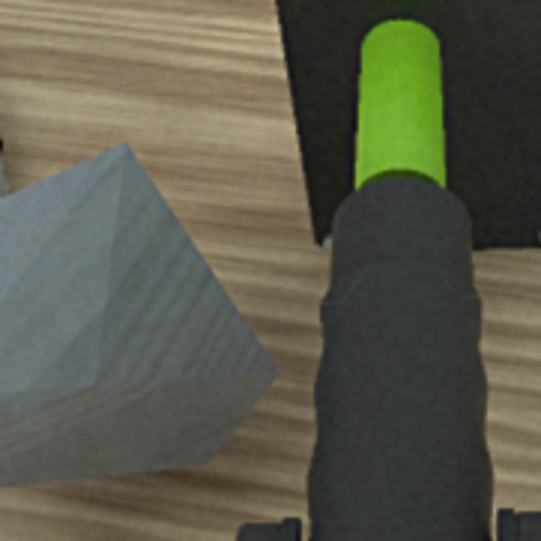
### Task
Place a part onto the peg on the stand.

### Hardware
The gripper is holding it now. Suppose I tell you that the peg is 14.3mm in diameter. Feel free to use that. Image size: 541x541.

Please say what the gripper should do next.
It's lined up and straight, so guide it straight on.
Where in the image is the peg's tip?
[400, 200]
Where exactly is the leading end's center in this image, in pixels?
[402, 224]
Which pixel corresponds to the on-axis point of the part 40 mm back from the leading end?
[401, 470]
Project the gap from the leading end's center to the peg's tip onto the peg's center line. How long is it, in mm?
5.4 mm
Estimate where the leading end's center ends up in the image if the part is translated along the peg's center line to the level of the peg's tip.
[402, 198]
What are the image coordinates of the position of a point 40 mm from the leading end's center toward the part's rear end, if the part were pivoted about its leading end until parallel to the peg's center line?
[401, 470]
